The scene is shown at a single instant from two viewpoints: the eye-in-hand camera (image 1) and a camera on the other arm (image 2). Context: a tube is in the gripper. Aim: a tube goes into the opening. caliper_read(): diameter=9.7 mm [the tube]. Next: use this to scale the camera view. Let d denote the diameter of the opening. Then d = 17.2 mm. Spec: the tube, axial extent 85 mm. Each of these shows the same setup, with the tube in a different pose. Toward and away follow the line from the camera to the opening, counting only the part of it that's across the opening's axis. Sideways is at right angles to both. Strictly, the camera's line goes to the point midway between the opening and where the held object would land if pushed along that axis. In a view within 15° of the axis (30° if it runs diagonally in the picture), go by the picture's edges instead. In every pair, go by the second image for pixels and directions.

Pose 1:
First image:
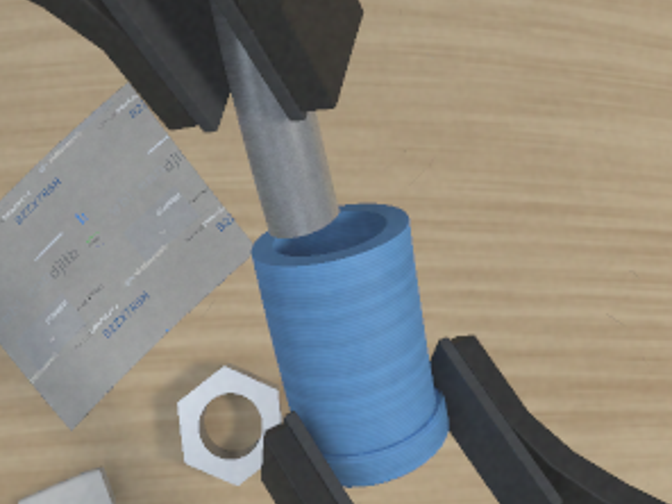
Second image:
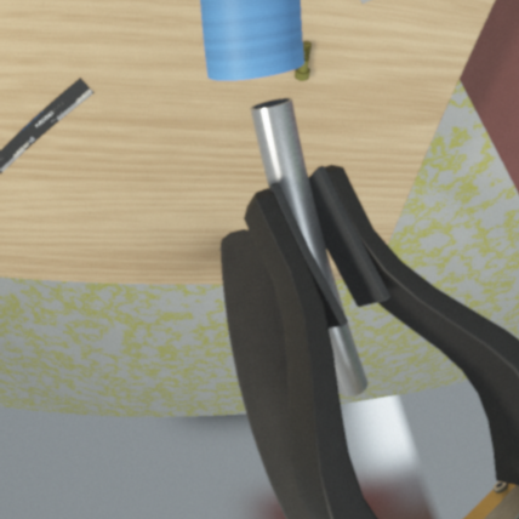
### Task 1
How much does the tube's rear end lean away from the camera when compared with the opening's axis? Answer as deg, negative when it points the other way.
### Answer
-6
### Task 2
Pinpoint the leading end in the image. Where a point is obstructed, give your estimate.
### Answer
(271, 103)

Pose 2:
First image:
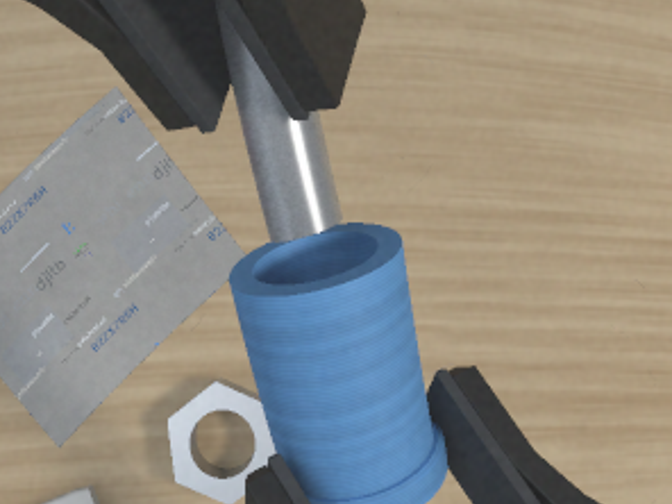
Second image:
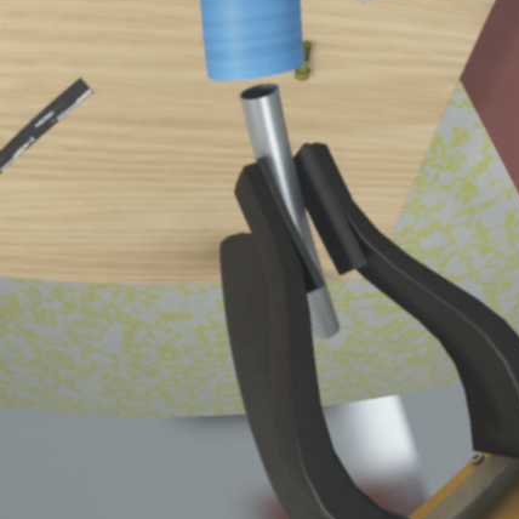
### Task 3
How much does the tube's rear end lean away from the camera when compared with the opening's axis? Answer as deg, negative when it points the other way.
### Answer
7
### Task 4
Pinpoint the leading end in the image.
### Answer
(259, 91)

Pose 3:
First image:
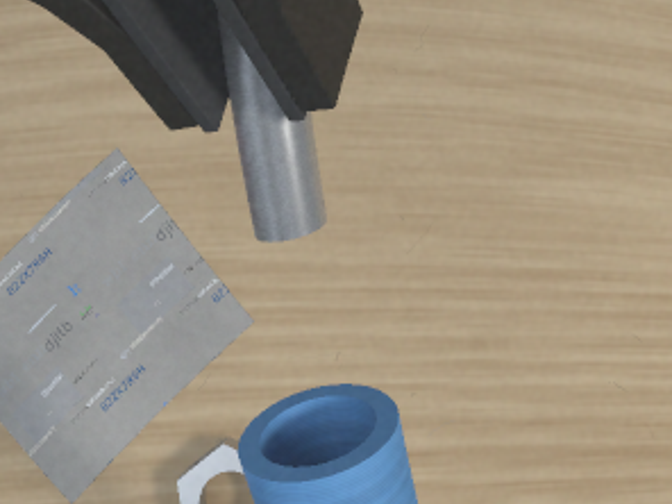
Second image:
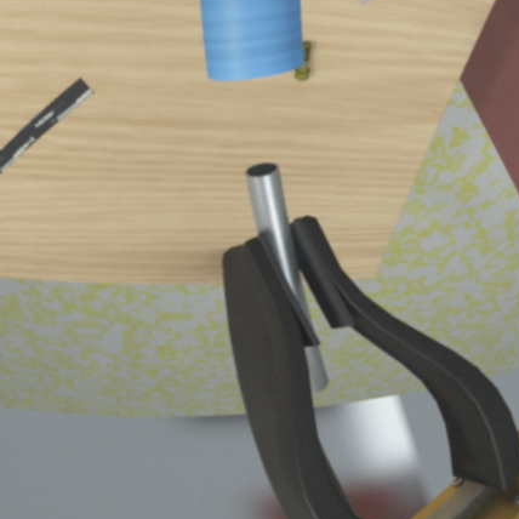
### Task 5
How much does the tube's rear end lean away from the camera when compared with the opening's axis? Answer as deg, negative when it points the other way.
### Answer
0
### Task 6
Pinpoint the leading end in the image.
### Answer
(261, 169)

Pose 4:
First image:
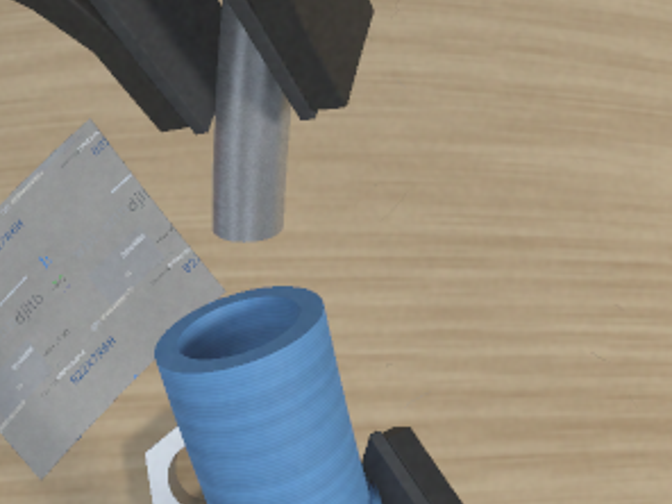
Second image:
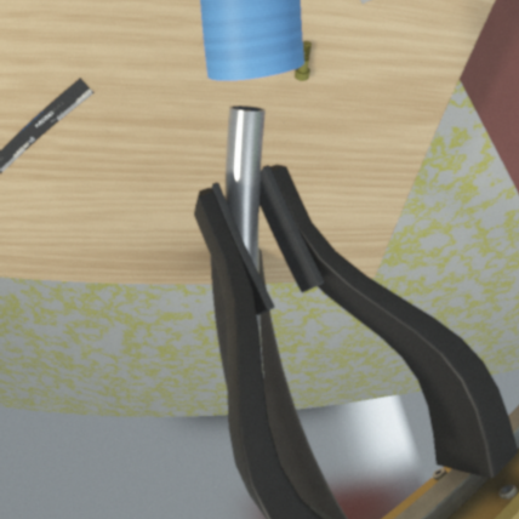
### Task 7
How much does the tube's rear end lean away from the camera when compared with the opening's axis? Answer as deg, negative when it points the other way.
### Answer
-6
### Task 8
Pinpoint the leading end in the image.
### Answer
(247, 108)

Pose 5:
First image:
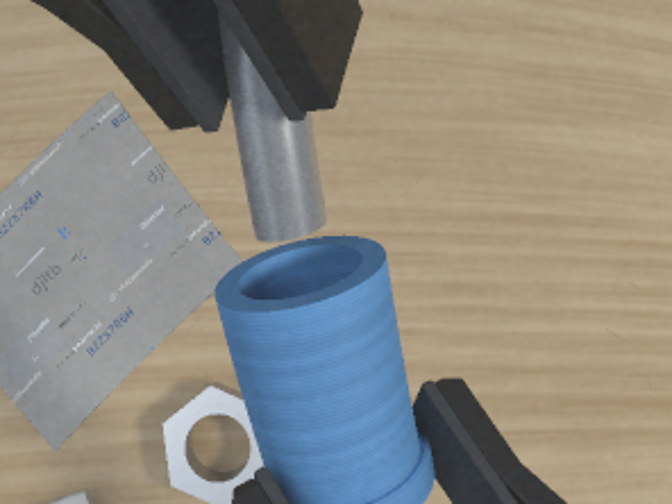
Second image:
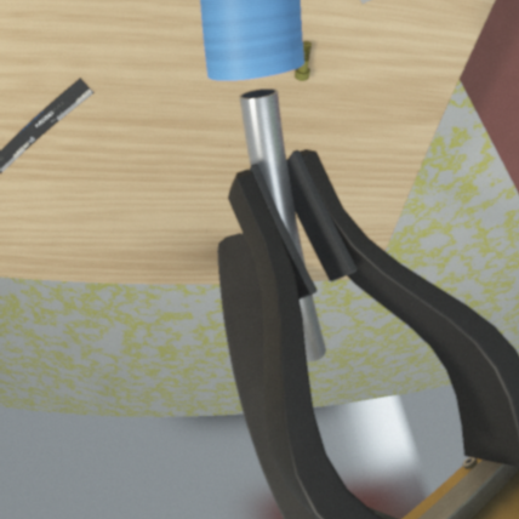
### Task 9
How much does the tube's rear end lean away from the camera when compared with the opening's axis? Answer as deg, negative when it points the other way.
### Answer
0
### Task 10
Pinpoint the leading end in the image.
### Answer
(258, 93)
